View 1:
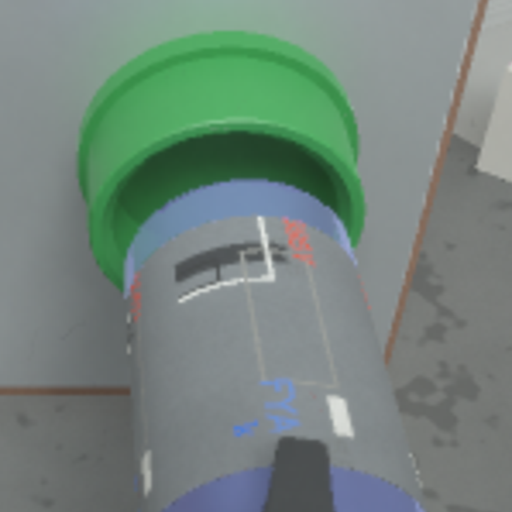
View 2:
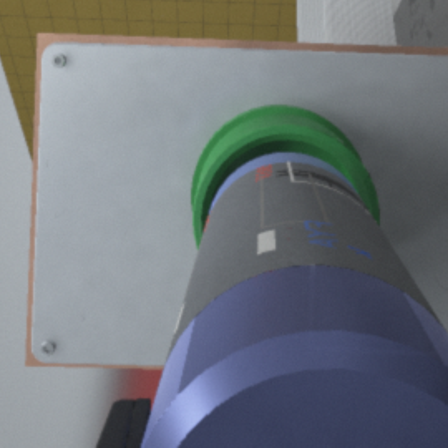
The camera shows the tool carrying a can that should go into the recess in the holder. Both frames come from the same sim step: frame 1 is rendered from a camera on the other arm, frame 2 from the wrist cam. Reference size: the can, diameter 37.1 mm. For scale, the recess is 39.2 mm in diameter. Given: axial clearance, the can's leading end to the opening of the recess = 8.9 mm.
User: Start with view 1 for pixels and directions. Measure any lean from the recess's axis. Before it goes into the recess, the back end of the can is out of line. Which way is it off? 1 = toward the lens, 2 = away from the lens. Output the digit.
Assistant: 1
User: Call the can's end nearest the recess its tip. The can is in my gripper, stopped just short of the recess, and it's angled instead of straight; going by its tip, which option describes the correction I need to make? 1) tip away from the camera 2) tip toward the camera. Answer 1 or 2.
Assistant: 2
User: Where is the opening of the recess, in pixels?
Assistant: (225, 229)
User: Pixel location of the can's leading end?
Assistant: (235, 261)
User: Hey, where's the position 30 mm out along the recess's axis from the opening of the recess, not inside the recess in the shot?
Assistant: (243, 360)
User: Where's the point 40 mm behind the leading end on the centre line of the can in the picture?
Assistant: (266, 447)
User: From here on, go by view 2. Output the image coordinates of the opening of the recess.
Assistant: (286, 219)
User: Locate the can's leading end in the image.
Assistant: (287, 229)
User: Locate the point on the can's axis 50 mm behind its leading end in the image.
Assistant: (308, 379)
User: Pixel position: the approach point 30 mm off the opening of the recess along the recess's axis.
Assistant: (303, 278)
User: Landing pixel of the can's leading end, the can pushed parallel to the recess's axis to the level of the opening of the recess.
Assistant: (283, 215)
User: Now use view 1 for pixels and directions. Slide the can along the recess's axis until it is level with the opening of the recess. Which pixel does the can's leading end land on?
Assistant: (230, 225)
